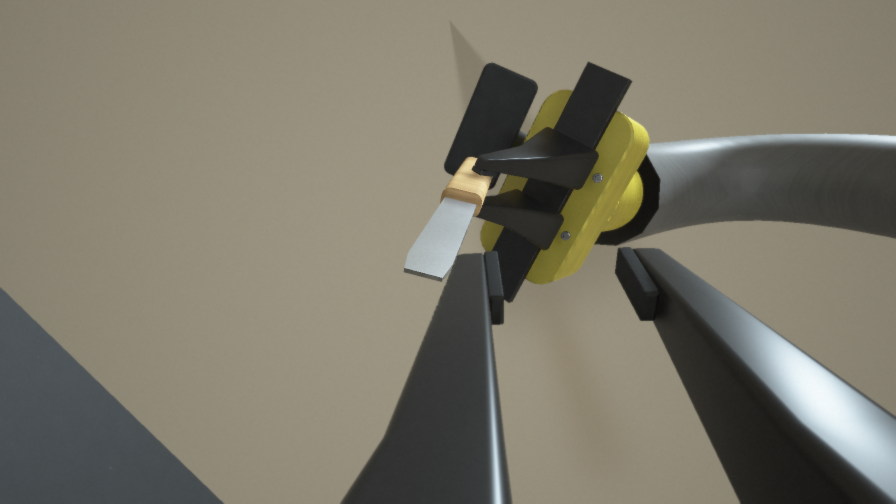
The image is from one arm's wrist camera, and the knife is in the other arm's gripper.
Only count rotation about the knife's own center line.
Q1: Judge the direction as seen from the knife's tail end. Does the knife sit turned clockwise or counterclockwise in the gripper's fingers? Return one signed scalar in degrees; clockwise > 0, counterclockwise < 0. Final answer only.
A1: 12
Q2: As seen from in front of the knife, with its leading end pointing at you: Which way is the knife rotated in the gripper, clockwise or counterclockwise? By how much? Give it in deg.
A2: 12 degrees counterclockwise
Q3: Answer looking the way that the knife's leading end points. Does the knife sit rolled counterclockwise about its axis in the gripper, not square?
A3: No
